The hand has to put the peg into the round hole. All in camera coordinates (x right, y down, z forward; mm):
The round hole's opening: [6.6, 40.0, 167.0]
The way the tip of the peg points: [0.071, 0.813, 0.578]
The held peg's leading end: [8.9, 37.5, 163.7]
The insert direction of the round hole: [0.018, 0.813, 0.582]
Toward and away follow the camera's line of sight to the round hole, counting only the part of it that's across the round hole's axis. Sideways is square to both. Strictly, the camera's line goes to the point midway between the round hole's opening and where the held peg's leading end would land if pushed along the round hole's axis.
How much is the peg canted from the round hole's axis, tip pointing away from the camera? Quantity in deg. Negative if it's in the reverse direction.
0.0

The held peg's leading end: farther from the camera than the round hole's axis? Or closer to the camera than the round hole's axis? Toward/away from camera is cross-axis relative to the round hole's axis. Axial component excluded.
closer

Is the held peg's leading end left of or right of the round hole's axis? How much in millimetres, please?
right, 2 mm

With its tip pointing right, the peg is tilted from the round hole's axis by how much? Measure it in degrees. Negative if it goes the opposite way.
3.1
